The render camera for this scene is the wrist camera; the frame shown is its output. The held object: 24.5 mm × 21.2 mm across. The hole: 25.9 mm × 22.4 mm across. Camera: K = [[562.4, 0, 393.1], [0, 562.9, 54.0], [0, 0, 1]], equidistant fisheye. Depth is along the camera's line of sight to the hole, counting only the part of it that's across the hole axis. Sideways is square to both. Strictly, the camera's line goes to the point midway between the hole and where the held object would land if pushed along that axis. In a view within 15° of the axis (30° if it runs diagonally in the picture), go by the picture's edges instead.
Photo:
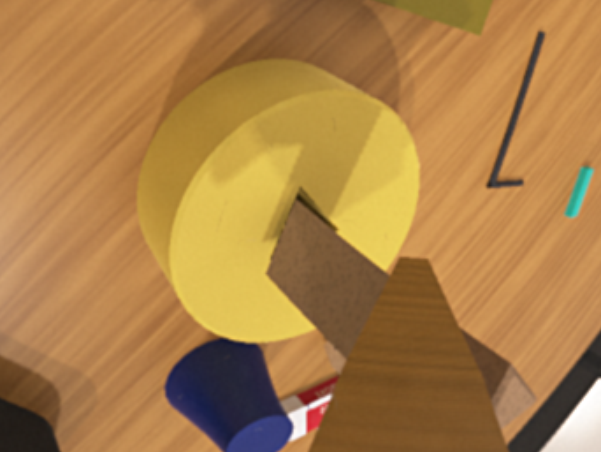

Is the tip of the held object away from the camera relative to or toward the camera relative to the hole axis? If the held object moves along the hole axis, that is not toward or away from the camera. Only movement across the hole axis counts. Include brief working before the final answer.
Tip at (297, 238), hole at (303, 226)
Gap along the axis ≈ 6.2 mm
Pushed straight in, it lands at (287, 228)
Its miss has a component of 10.4 px toward the camera
Scale that way ≈ 2.34 px/mm
Offset = 10.4 / 2.34 = 4.4 mm
Answer: toward

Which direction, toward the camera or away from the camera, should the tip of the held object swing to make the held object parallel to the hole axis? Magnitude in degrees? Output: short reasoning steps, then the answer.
Tip at (297, 238)
50 mm back along its center line: (408, 335)
If it were straight, that would be at (410, 342)
The difference has a component of 6.6 px toward the camera
At about 2.04 px/mm, that's 6.6 / 2.04 = 3.2 mm
Its rear end leans asin(3.2 / 50) = 4° that way, so its tip points away from the camera
Answer: toward, 4°

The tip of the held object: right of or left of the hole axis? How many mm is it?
left, 3.9 mm
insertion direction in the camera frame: [-0.63, -0.28, 0.72]
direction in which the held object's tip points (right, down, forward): [-0.62, -0.22, 0.75]
